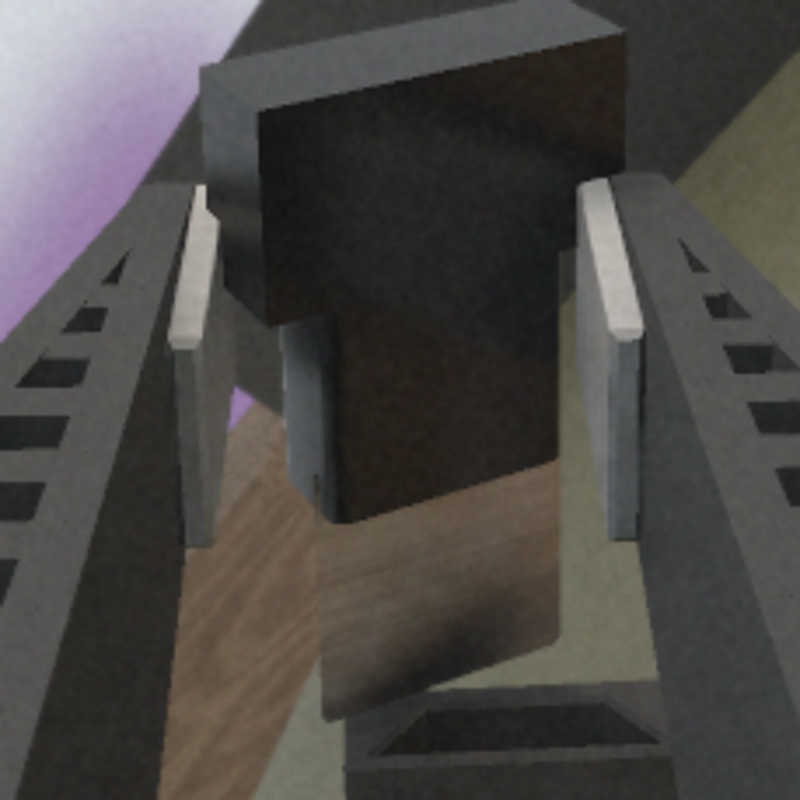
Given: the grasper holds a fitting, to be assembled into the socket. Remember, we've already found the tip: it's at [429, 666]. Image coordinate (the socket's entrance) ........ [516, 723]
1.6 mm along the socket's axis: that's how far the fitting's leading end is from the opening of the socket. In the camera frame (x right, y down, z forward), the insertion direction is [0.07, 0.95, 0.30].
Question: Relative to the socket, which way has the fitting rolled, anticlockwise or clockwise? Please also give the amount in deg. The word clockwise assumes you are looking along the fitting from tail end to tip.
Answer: Anticlockwise, 28°
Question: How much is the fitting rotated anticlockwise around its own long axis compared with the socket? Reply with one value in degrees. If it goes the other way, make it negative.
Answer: +28
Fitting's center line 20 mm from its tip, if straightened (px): [414, 429]
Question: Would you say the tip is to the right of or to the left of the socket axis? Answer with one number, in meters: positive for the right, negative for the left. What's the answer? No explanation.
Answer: -0.006
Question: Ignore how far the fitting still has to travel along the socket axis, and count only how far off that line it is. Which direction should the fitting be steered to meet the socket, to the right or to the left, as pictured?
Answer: It should be steered to the right.
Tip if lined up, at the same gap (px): [515, 704]
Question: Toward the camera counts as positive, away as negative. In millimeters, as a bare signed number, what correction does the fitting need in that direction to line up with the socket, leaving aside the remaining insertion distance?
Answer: 5
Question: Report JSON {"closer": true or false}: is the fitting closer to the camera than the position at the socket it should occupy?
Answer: {"closer": false}
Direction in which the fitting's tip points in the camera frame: [0.03, 0.95, 0.31]
